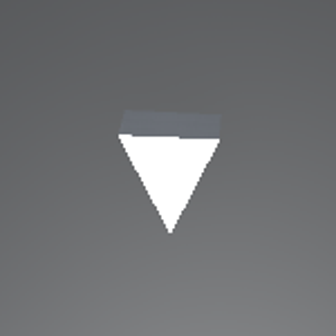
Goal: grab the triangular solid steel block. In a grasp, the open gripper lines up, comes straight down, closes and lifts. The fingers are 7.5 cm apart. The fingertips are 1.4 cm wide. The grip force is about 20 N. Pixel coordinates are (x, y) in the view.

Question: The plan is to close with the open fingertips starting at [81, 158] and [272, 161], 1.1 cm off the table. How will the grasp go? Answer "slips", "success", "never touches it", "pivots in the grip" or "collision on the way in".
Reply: success
